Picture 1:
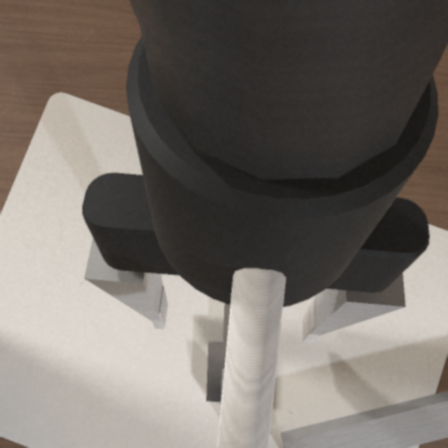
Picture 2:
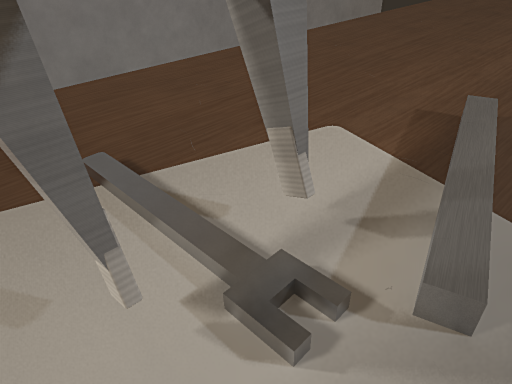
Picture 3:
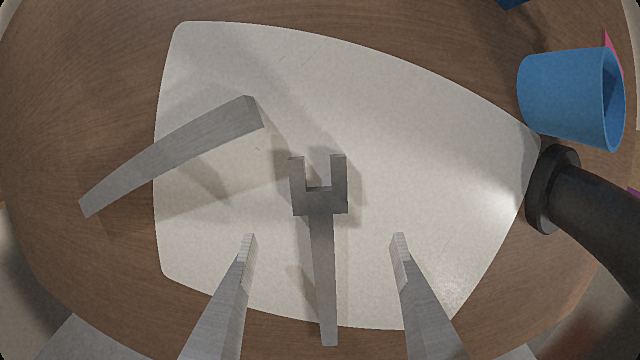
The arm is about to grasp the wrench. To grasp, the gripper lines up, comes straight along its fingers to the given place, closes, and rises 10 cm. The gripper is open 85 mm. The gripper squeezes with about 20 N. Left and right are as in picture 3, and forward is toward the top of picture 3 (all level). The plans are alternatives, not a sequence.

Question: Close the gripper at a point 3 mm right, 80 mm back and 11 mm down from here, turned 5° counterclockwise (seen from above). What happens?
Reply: It's held firmly, and lifts cleanly.

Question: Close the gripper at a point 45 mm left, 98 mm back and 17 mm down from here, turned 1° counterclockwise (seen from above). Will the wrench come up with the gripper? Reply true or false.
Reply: false

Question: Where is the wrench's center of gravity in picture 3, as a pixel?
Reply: [324, 270]

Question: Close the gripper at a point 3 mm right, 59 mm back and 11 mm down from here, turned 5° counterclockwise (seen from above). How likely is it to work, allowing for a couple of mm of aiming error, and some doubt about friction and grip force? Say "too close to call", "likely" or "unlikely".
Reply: likely
